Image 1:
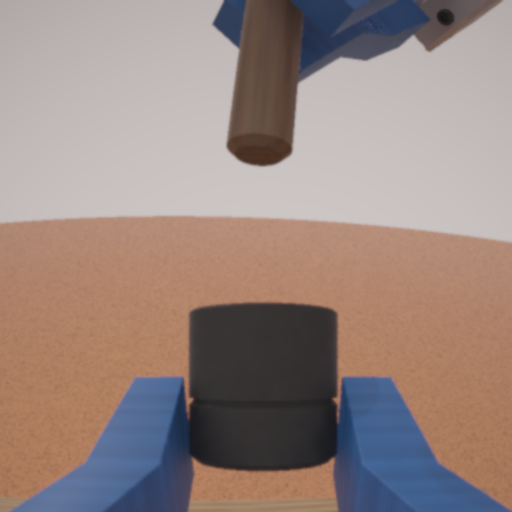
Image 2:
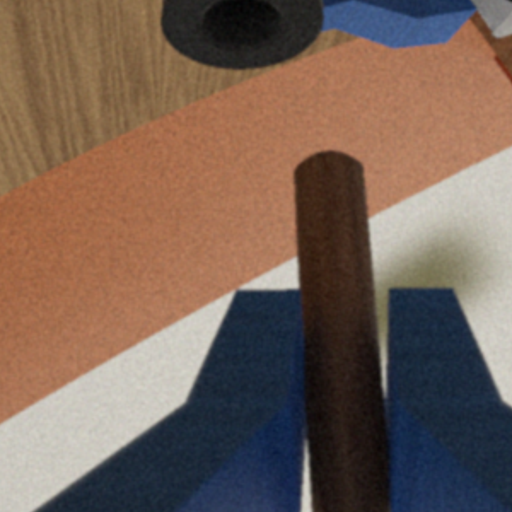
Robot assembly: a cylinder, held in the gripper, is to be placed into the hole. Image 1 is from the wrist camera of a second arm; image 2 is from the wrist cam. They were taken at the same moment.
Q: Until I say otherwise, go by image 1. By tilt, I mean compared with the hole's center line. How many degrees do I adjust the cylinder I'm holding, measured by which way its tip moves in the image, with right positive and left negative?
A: 5°

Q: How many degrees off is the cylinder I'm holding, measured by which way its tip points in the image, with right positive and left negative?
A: -5°

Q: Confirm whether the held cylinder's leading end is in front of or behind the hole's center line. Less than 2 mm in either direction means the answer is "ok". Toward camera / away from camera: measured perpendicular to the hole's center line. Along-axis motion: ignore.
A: in front

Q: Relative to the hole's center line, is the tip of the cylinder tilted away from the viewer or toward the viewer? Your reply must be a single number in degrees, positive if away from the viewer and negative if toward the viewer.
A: -2

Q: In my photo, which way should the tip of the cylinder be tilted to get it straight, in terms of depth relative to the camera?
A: Away from the camera

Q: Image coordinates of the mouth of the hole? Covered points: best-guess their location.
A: [263, 311]

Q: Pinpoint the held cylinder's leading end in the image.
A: [258, 156]

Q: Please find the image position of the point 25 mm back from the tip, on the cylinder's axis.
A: [272, 28]

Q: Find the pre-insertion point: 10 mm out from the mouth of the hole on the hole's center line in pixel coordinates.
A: [263, 251]

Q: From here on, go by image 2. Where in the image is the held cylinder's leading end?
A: [328, 164]

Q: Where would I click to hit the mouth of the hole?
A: [242, 26]

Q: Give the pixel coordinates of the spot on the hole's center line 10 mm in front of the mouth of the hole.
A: [241, 80]

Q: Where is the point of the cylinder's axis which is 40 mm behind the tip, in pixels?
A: [348, 455]

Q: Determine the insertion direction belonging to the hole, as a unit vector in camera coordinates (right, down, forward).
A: [-0.07, -0.98, 0.20]

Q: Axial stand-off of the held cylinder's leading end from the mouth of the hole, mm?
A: 21.8 mm

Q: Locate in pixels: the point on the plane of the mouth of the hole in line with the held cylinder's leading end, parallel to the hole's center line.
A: [320, 39]

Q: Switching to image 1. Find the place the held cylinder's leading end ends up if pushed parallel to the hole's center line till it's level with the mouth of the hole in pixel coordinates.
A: [258, 301]
